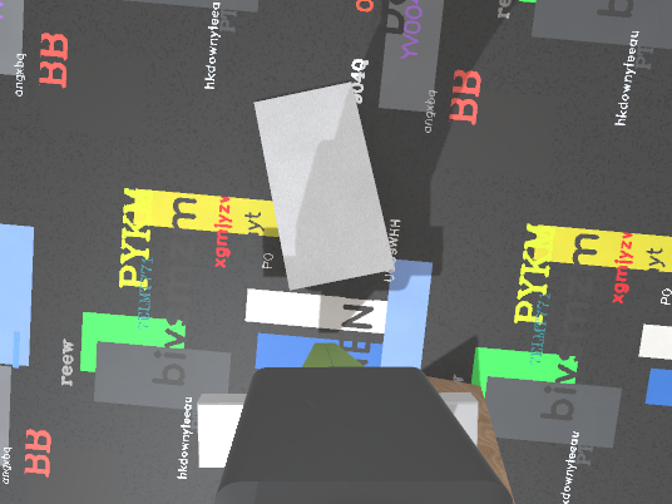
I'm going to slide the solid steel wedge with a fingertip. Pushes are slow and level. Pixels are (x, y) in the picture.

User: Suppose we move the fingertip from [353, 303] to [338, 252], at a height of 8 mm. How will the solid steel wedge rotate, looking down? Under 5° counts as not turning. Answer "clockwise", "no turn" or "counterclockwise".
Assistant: no turn
